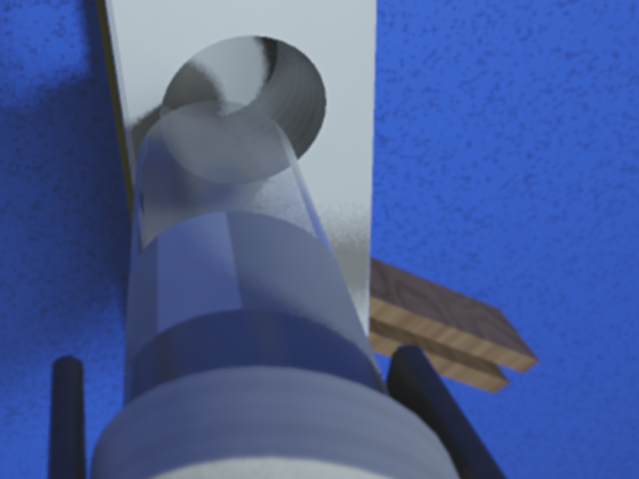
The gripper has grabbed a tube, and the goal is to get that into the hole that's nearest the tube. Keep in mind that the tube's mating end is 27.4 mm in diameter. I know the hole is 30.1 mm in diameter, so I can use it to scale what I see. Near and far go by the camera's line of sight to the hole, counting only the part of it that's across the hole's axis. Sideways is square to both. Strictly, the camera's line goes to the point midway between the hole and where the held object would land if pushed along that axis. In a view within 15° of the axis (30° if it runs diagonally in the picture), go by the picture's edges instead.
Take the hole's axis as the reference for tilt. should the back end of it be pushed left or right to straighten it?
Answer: right
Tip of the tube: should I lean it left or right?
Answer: Left.
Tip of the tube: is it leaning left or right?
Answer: Right.
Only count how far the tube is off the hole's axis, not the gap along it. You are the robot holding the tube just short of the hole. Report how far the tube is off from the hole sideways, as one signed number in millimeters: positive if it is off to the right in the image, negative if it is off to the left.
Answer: -9 mm
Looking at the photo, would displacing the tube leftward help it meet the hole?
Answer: No
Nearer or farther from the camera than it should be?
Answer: farther
